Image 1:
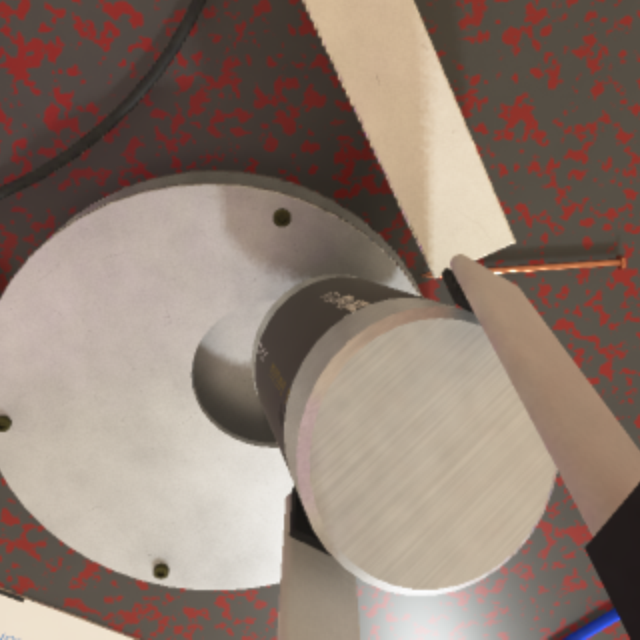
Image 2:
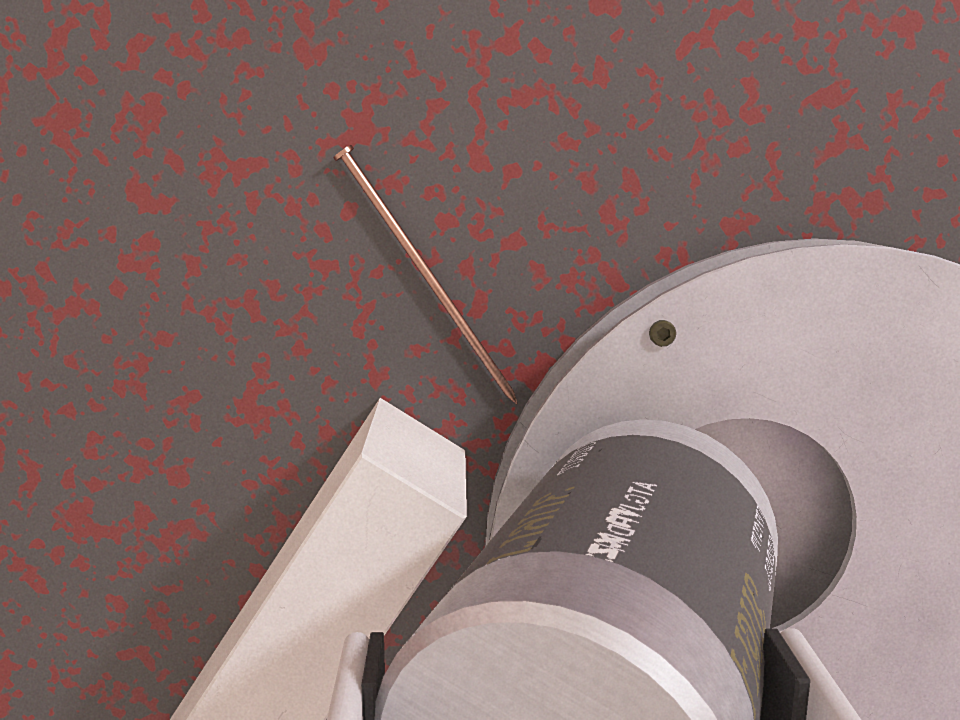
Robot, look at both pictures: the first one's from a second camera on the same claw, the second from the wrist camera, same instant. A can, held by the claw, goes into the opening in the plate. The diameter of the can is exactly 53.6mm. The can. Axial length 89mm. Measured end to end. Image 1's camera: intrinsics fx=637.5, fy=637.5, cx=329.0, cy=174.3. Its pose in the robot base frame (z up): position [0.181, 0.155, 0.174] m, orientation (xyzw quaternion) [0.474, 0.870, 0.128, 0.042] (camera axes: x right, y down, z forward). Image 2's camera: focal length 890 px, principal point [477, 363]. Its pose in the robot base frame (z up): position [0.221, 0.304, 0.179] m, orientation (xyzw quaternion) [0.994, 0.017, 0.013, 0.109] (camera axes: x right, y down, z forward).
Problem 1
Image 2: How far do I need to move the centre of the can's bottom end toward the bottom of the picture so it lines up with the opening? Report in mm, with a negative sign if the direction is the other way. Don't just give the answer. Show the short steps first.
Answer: Leading end at [654, 530], opening at [737, 533]
Gap along the axis ≈ 16.2 mm
Pushed straight in, it lands at [639, 503]
Its miss has a component of 30.5 px toward the top of the picture
Scale that way ≈ 3.82 px/mm
Offset = 30.5 / 3.82 = 8.0 mm
Answer: 8.0

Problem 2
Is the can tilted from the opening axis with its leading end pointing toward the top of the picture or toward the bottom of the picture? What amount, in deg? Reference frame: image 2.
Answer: up, 1°

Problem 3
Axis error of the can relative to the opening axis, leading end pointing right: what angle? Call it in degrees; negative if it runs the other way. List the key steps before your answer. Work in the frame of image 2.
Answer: Leading end at [654, 530]
50 mm back along its center line: [605, 643]
If it were straight, that would be at [716, 646]
The difference has a component of 106.4 px left
At about 5.72 px/mm, that's 106.4 / 5.72 = 18.6 mm
Its back end leans asin(18.6 / 50) = 22° that way, so its leading end points right
Answer: 22
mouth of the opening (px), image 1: [275, 376]
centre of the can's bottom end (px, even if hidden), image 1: [333, 357]
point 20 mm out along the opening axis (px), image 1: [273, 411]
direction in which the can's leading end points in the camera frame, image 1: [-0.22, 0.08, 0.97]
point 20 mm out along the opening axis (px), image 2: [764, 569]
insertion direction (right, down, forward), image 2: [-0.02, -0.22, 0.98]
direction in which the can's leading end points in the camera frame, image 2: [0.35, -0.23, 0.91]
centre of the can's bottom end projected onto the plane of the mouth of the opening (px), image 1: [330, 332]
